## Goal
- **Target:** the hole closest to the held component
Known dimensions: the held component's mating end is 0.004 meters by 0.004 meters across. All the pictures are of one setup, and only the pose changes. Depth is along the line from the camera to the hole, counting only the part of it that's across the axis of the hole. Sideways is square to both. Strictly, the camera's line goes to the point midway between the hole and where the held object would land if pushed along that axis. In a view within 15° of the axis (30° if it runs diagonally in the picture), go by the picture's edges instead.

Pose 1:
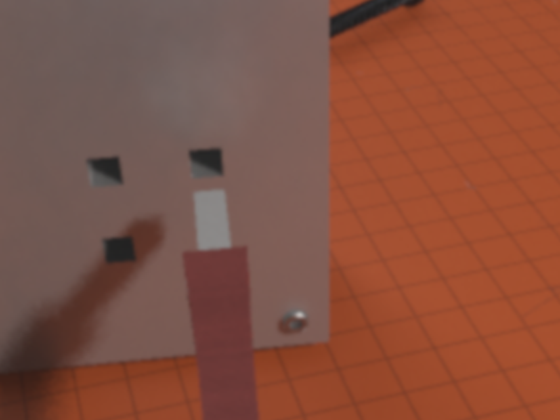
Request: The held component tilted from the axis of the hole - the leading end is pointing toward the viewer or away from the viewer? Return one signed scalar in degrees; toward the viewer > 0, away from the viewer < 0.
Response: 0.0
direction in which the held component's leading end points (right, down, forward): [-0.10, -0.69, 0.71]

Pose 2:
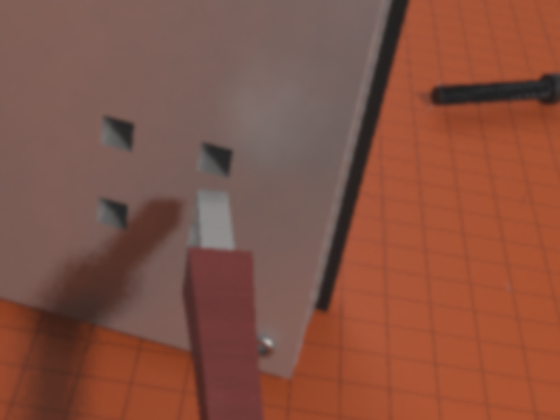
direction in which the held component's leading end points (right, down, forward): [-0.10, -0.69, 0.71]

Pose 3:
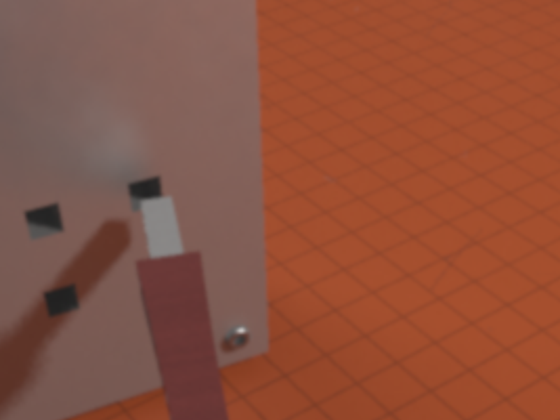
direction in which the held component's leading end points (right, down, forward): [-0.19, -0.68, 0.71]

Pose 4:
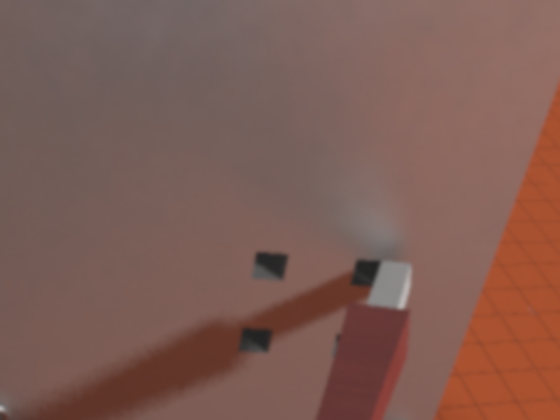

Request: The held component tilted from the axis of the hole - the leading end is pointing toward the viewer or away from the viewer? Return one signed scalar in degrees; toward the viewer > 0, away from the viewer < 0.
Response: -13.9
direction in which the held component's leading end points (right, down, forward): [0.25, -0.56, 0.79]
